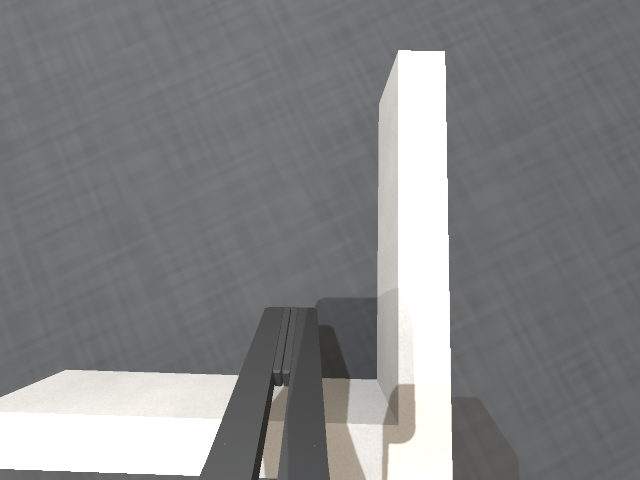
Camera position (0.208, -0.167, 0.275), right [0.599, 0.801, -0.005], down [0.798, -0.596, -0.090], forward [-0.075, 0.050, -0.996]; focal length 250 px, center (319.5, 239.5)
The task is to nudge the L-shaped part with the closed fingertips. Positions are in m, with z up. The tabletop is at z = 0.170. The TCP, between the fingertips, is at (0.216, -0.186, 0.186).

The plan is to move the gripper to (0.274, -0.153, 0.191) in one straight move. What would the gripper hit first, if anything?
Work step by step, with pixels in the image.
Path of the gripper's tip: (291, 313) to (480, 400)
Height above the table: 0.016 m to 0.021 m
After 0.025 m, a finger hits the L-shaped part at (398, 398).
Answer: The L-shaped part
